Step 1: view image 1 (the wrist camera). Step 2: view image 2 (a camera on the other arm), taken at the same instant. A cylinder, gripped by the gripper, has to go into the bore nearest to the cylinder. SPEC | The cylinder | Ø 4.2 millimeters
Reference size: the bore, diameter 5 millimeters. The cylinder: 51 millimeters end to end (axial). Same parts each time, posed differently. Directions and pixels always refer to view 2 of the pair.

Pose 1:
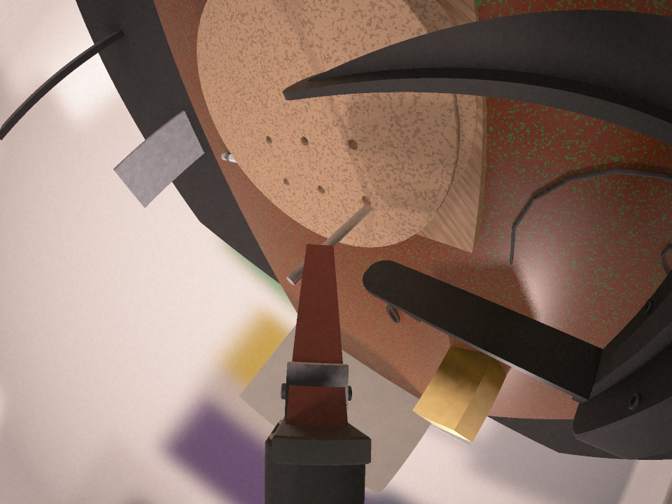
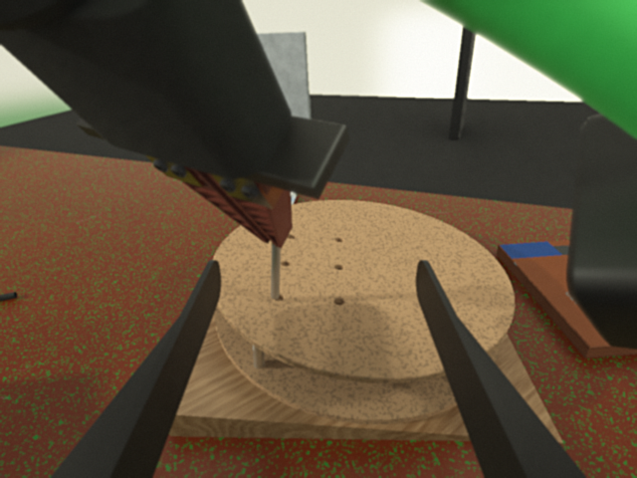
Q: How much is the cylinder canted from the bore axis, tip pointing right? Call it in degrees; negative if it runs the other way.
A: -2

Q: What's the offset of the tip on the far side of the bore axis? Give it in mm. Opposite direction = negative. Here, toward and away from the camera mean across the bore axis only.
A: -3

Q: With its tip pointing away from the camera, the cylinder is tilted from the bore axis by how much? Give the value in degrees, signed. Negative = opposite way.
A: -2
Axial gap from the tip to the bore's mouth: 1 mm

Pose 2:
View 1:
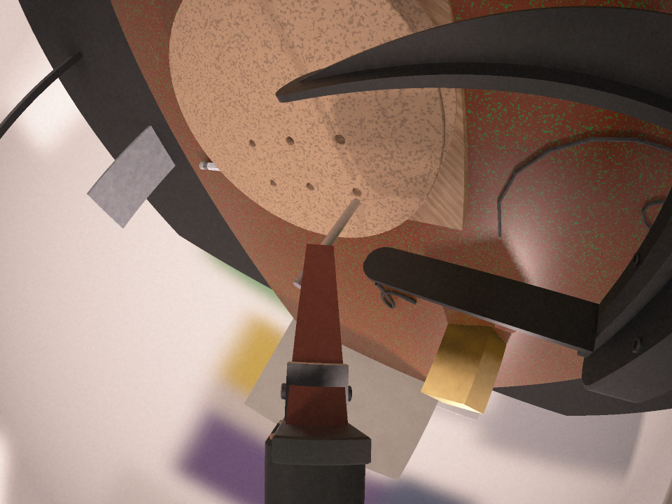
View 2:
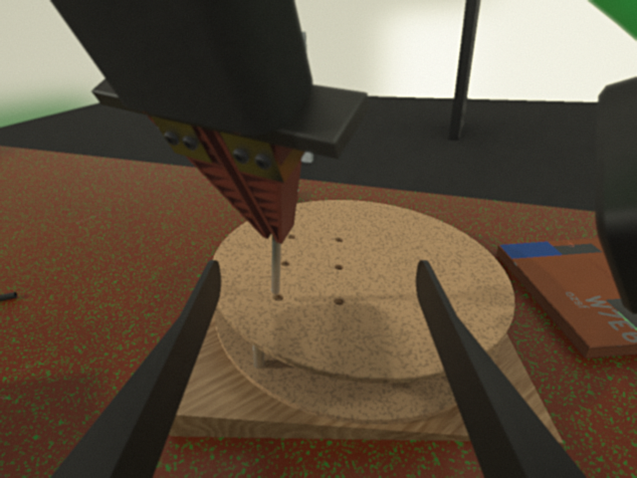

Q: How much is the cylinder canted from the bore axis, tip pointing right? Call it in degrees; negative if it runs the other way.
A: -2

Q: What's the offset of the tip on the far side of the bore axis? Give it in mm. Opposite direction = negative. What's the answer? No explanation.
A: -2

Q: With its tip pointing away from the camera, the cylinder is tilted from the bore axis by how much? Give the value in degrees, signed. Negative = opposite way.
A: 1
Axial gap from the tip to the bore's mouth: 4 mm

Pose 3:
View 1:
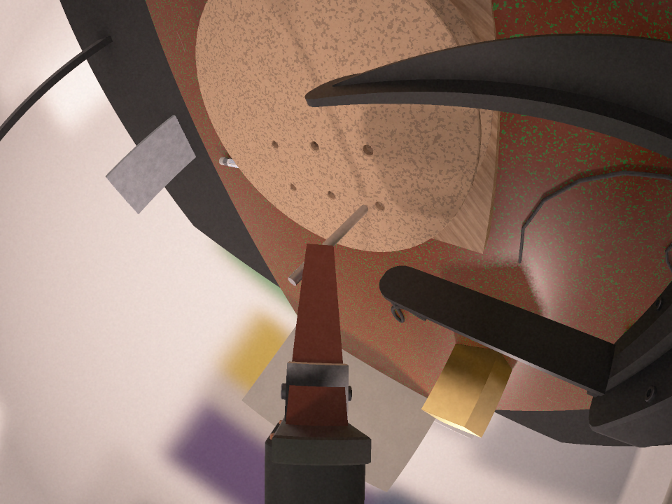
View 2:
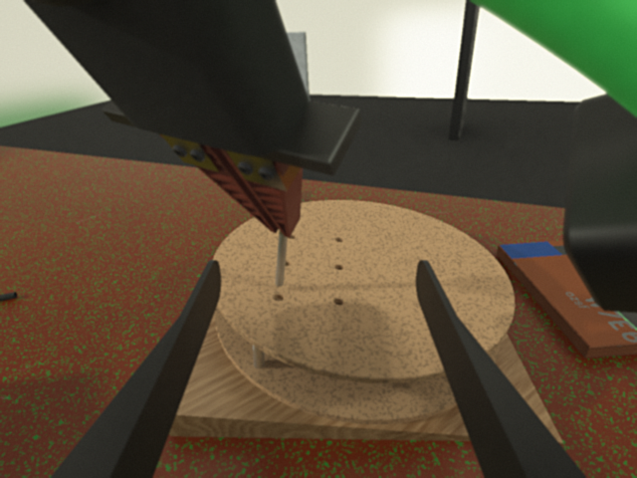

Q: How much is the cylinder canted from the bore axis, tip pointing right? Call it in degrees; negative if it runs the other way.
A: -4

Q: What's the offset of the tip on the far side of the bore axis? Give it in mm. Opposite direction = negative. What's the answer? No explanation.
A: 6

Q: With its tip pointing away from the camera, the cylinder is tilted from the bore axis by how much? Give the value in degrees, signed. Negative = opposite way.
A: -1
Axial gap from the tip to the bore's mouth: 2 mm

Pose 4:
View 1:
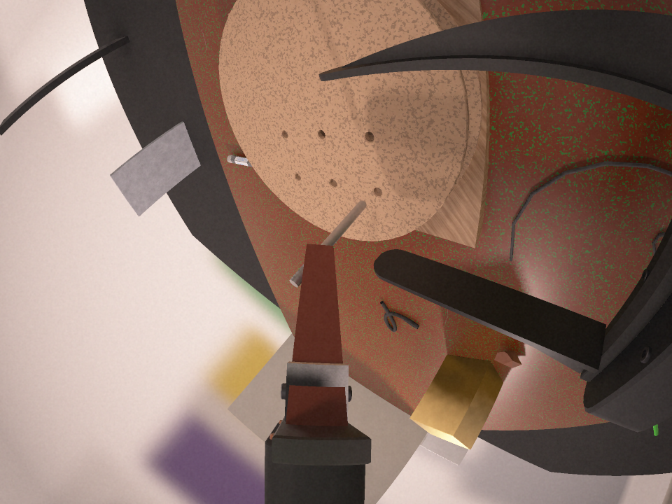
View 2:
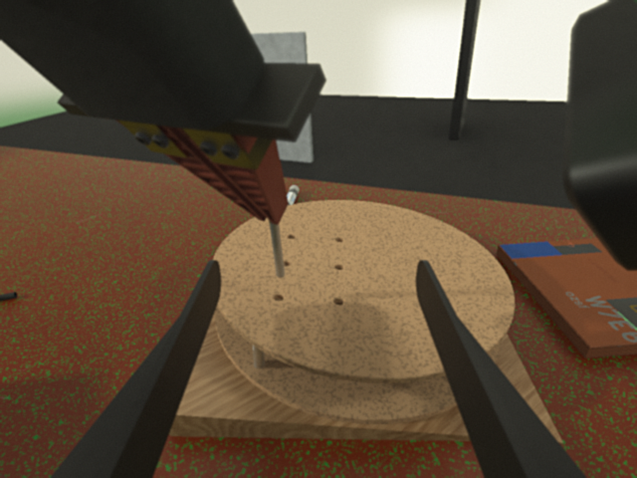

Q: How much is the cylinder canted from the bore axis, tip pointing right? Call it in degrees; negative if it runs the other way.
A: 6

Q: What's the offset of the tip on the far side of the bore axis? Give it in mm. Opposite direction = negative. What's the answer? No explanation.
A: -1

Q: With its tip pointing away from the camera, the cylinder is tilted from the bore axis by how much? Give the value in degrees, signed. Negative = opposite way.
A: 0
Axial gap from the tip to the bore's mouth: 12 mm

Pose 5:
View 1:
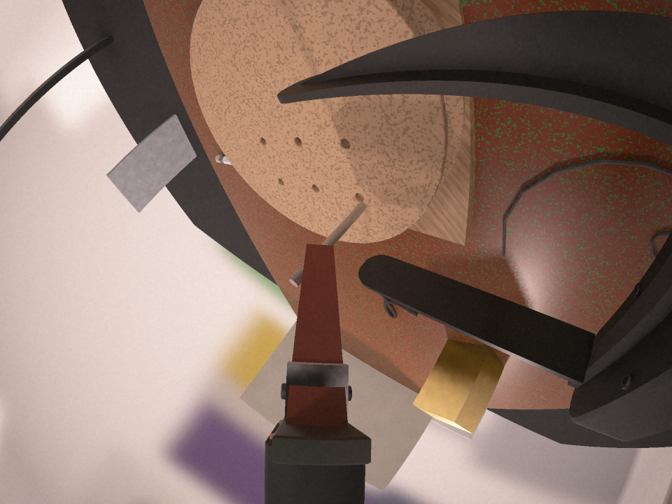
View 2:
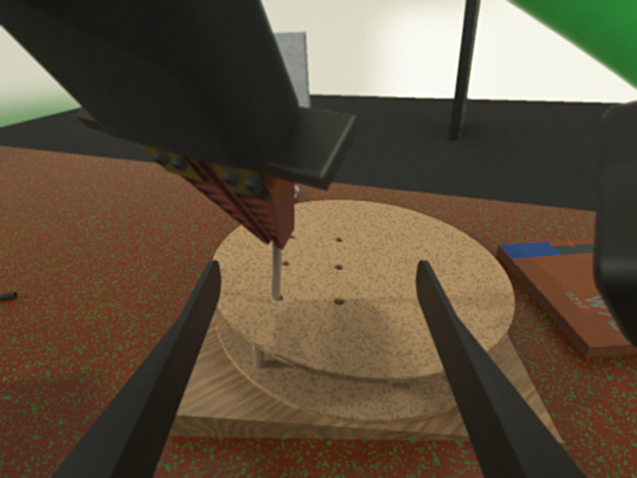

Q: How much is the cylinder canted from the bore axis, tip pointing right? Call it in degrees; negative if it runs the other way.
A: -2

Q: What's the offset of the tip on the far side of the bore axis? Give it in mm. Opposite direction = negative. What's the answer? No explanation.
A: -5

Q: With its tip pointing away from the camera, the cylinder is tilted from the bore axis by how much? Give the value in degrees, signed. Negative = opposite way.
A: 1
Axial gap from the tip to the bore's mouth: 3 mm
